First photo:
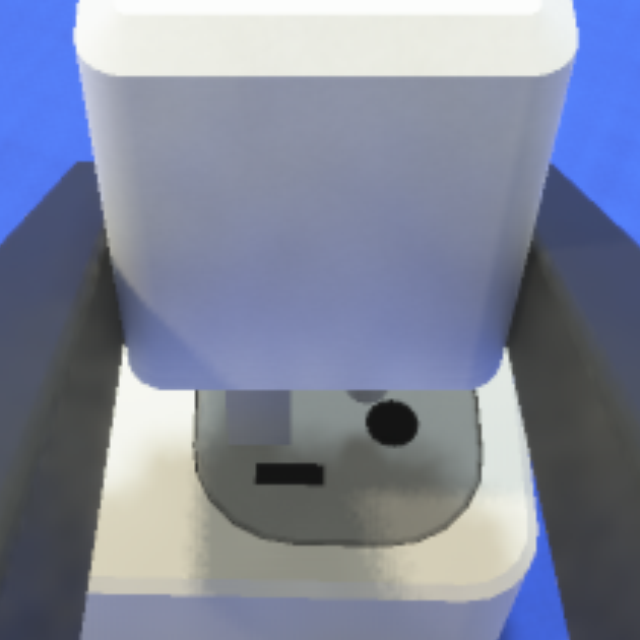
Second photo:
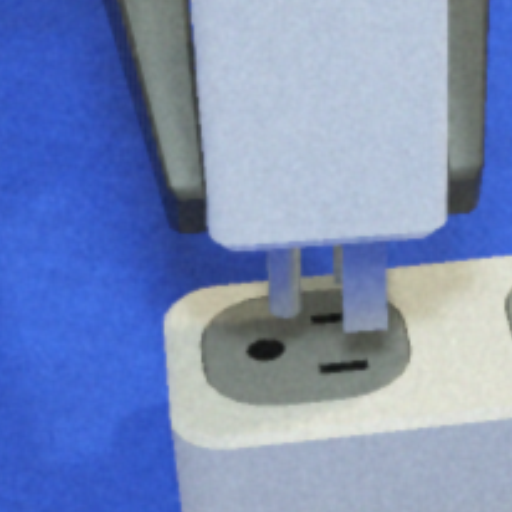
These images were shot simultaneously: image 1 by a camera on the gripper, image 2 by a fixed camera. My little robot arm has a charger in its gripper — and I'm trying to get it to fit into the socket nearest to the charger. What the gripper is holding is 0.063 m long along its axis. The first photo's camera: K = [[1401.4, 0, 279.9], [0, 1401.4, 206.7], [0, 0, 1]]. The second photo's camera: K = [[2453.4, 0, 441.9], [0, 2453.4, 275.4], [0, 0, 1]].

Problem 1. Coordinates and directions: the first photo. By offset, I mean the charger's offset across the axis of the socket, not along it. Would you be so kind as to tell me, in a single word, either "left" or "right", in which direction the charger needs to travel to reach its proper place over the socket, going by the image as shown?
right
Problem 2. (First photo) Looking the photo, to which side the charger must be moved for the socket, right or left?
Right
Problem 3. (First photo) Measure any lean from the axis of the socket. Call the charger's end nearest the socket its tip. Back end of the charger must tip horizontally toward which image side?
Right
